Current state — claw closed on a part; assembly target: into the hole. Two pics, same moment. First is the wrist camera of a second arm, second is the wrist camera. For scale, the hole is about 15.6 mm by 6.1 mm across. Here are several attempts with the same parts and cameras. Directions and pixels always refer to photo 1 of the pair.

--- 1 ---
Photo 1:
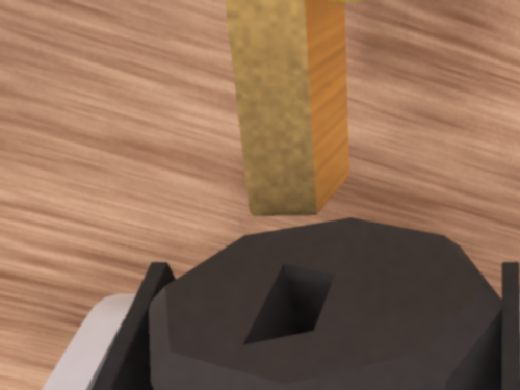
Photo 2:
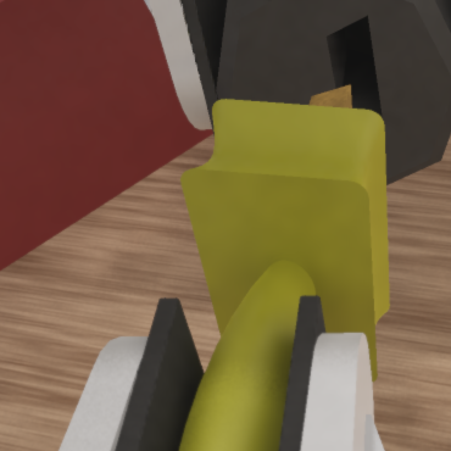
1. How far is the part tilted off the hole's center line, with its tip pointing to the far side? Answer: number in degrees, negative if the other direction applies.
0

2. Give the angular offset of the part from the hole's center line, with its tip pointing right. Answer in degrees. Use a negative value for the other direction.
-6

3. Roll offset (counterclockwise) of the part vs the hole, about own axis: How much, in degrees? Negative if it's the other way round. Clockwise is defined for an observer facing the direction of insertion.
-6
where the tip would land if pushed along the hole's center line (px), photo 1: (324, 288)
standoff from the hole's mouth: 10.6 mm

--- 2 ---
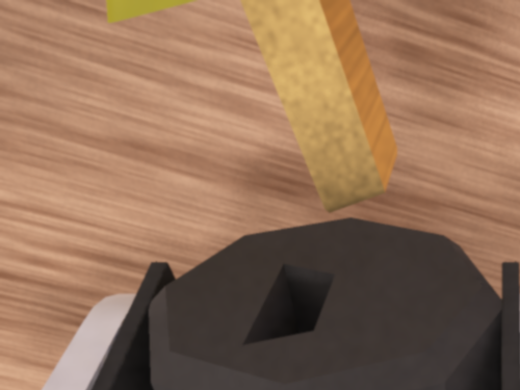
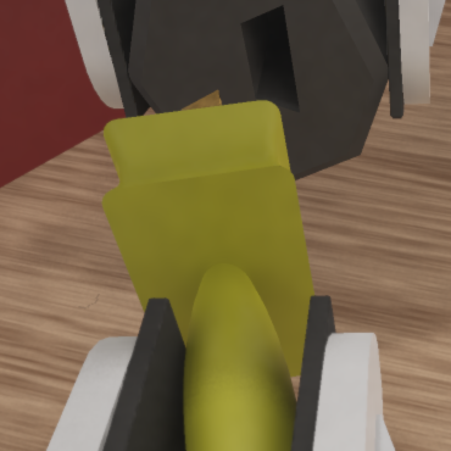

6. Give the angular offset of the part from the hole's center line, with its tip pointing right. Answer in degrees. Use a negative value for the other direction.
12

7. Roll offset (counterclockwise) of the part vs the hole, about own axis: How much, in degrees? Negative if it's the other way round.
0
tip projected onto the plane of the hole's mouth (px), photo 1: (379, 276)
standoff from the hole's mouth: 11.0 mm
